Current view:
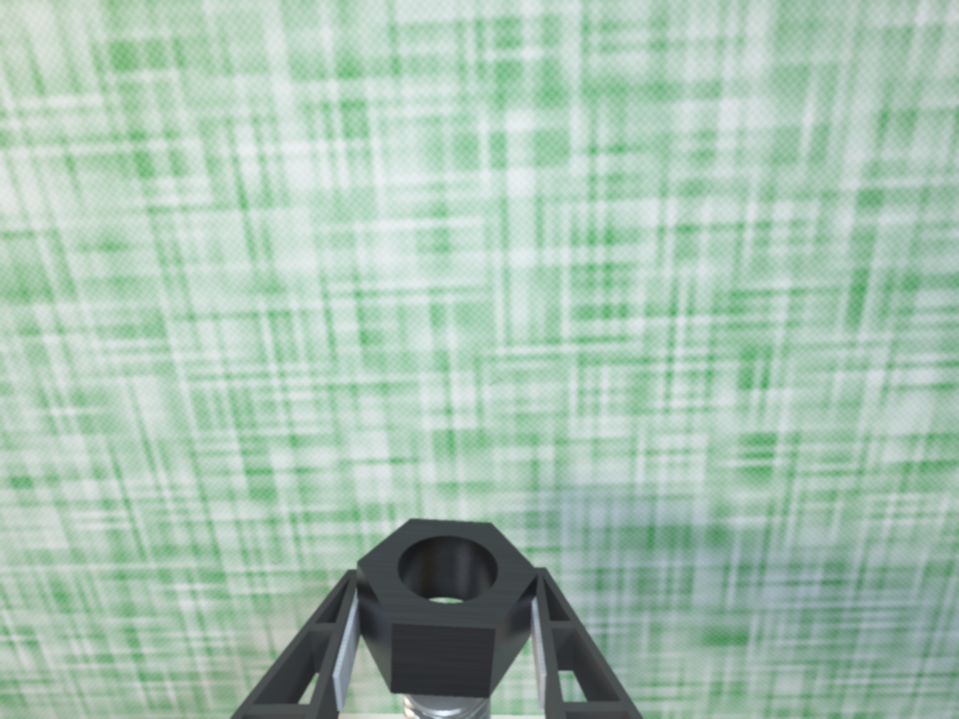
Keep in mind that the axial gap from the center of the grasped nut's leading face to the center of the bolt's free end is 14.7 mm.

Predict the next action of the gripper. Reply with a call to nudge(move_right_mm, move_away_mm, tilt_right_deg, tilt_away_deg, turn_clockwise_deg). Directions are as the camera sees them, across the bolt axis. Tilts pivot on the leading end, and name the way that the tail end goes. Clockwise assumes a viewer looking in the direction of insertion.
nudge(0.0, 0.2, -5, 0, 0)

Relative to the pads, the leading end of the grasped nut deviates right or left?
Left
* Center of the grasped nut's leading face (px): (444, 632)
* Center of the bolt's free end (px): (446, 674)
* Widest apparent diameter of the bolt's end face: 82 px
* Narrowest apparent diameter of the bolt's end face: 68 px
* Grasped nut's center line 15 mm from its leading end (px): (447, 584)
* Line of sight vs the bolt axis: 42°
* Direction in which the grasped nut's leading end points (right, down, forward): [-0.06, 0.94, 0.35]
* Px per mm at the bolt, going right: 3.8
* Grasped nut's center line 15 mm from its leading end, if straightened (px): (442, 584)
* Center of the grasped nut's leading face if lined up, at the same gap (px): (444, 631)
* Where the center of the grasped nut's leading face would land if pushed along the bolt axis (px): (446, 675)
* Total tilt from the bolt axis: 5°
